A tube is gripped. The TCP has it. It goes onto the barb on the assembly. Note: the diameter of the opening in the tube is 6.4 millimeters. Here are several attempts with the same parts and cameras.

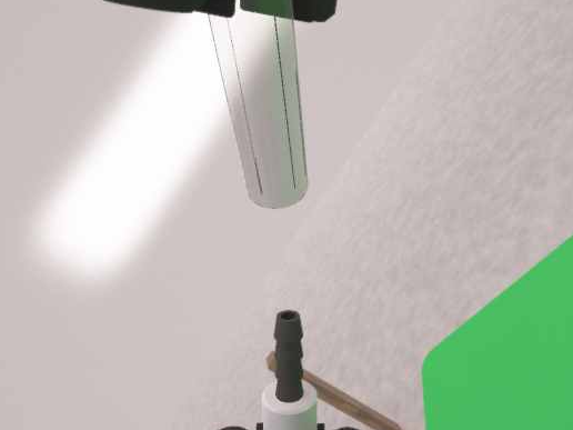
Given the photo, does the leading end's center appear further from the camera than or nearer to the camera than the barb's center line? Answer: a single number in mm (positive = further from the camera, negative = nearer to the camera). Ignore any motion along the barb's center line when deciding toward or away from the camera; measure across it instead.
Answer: 0.0
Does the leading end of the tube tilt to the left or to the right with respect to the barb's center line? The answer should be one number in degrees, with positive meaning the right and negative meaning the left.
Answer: 5
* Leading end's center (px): [277, 186]
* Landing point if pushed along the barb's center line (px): [280, 316]

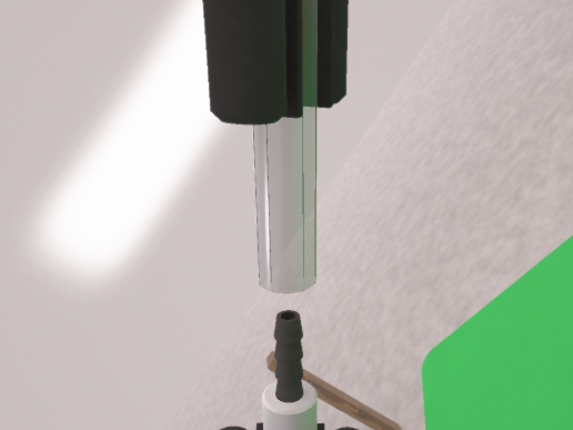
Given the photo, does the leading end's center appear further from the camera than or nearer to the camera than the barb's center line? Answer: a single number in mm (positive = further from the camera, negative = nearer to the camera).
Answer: 0.0
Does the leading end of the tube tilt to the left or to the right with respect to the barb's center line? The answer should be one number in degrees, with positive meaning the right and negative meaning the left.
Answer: 0
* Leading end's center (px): [287, 280]
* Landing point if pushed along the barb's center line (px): [288, 316]

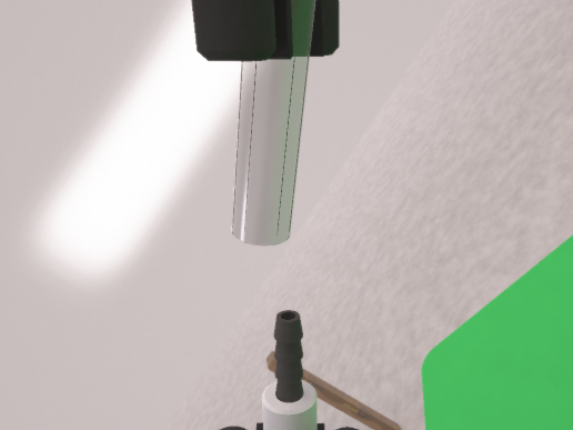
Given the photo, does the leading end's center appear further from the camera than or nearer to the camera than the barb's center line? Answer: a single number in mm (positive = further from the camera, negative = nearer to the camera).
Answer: 3.1
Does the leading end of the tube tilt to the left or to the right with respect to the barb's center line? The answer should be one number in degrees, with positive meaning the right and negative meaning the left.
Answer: -6
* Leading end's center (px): [260, 233]
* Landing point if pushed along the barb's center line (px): [263, 309]

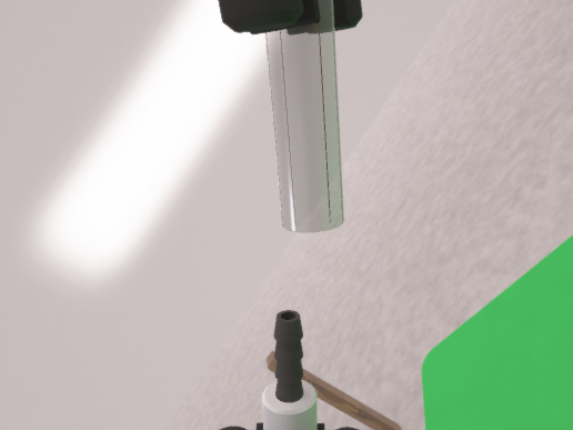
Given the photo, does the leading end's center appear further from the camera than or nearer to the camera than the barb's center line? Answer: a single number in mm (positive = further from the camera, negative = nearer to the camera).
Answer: -3.3
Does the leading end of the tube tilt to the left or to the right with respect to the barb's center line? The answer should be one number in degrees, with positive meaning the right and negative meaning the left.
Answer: 4
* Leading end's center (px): [313, 223]
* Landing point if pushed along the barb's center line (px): [312, 324]

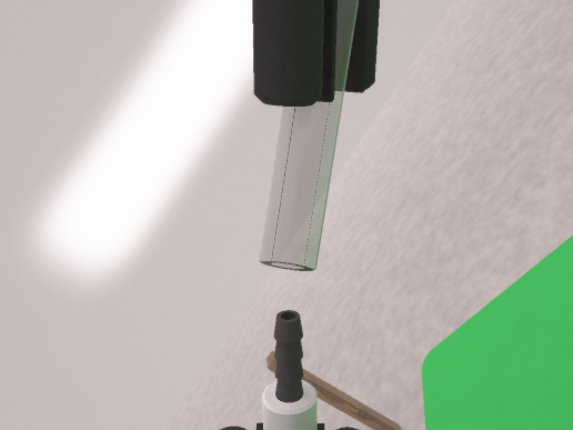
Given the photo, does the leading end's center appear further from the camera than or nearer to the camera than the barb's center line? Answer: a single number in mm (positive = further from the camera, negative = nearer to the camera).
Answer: -0.1
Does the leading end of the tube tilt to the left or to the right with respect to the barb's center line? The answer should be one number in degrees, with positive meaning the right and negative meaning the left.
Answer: -10
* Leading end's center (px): [287, 265]
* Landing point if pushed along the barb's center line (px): [288, 316]

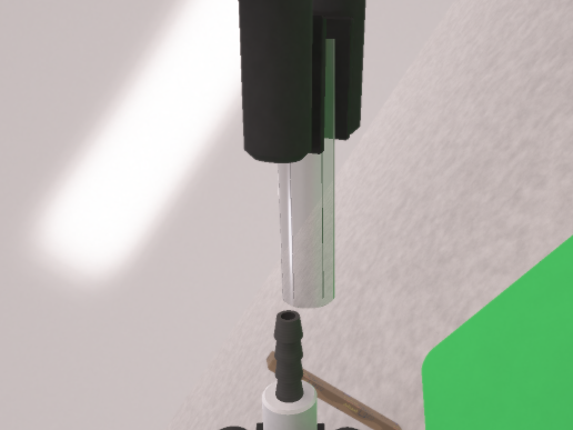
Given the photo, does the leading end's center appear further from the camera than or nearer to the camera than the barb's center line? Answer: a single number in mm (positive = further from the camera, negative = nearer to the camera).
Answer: 7.1
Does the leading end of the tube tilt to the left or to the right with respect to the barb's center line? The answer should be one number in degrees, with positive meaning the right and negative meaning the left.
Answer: 1
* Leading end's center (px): [308, 297]
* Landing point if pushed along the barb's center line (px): [308, 298]

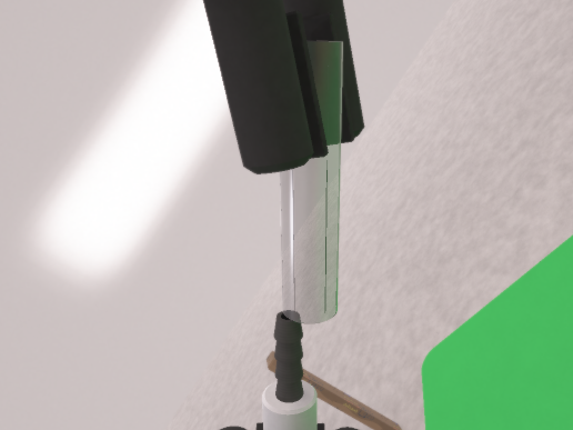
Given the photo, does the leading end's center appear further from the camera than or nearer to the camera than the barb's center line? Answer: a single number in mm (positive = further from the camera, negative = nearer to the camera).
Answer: 1.9
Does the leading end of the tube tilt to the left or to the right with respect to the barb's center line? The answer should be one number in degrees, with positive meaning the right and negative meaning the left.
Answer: 0
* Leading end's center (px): [310, 310]
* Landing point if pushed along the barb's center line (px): [310, 310]

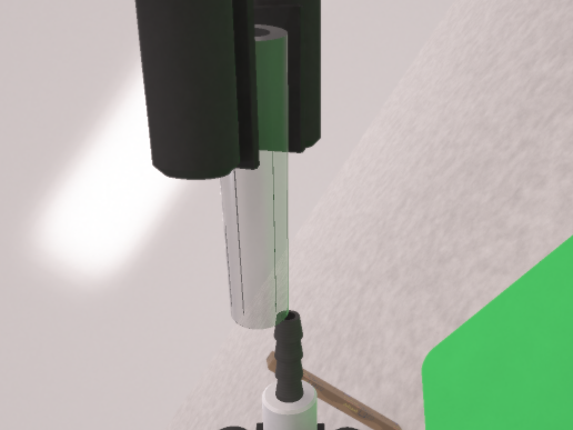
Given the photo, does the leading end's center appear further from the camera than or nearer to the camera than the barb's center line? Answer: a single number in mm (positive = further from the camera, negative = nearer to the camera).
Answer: -1.7
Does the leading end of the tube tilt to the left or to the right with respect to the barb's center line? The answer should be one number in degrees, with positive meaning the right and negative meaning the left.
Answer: 0
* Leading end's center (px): [259, 310]
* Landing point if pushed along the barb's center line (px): [260, 321]
